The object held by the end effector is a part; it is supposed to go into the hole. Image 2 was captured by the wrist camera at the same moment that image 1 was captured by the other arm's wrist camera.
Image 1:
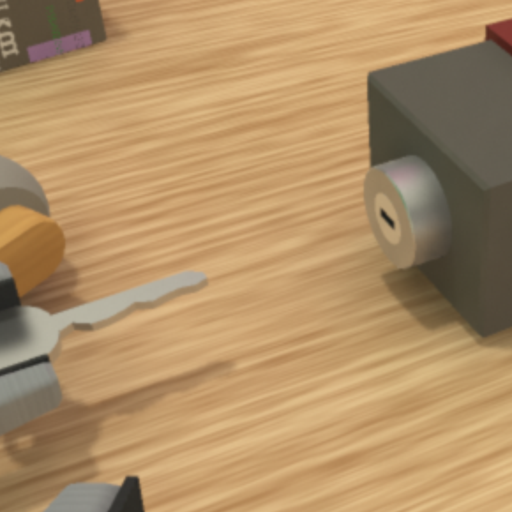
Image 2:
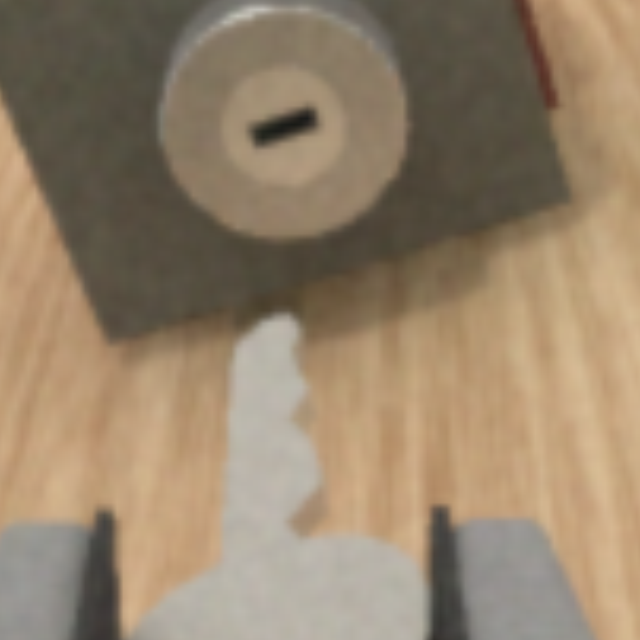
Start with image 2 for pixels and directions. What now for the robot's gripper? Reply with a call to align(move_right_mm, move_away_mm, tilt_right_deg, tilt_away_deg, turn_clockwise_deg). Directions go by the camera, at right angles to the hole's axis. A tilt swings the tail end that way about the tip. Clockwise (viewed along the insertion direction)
align(0.1, -0.1, 0, 0, 0)
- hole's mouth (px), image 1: (387, 218)
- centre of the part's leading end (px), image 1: (205, 278)
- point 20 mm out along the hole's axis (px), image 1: (310, 244)
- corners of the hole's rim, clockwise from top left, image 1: (380, 206), (394, 222), (395, 231), (380, 215)
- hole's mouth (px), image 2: (284, 127)
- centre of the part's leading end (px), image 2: (279, 329)
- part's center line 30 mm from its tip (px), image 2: (276, 545)
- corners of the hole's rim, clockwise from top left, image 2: (246, 126), (313, 104), (321, 128), (255, 149)
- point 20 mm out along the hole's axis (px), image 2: (283, 203)
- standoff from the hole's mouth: 45 mm
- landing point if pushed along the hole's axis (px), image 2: (283, 127)
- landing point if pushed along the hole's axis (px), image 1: (387, 218)
